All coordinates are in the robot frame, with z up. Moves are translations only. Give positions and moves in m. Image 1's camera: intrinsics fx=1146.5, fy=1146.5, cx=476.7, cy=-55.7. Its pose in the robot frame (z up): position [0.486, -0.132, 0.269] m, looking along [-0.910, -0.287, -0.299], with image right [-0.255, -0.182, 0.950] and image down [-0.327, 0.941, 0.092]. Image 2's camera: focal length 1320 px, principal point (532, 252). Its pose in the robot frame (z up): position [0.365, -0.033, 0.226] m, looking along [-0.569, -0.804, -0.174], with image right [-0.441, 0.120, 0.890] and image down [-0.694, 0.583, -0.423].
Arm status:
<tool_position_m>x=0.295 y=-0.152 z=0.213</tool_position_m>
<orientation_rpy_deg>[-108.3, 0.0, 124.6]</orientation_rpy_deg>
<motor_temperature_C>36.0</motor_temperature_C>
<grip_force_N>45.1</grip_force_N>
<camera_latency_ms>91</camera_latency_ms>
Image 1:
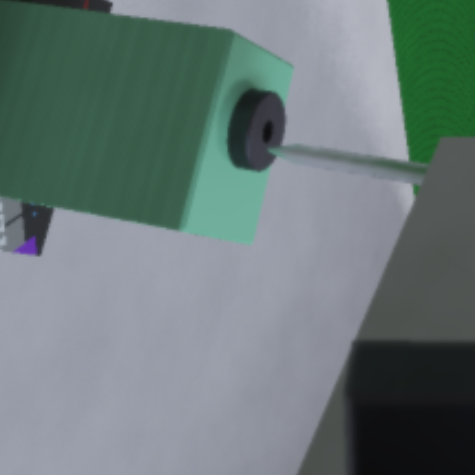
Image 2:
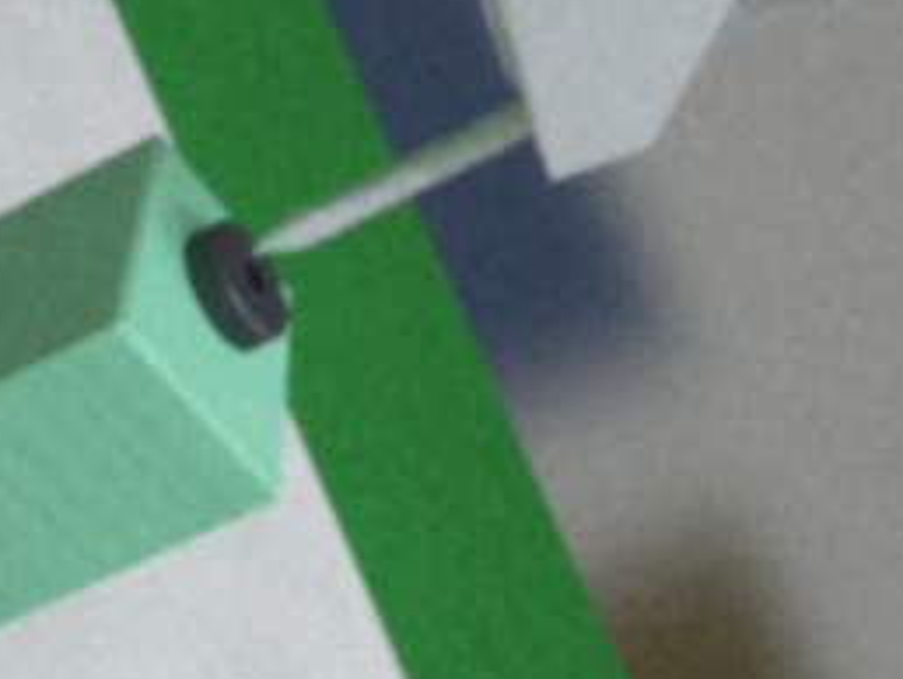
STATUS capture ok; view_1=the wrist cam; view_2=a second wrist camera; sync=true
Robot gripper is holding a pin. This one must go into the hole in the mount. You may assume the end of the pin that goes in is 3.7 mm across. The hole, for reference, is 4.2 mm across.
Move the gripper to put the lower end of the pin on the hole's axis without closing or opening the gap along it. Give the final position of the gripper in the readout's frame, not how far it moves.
x=0.290 y=-0.156 z=0.213
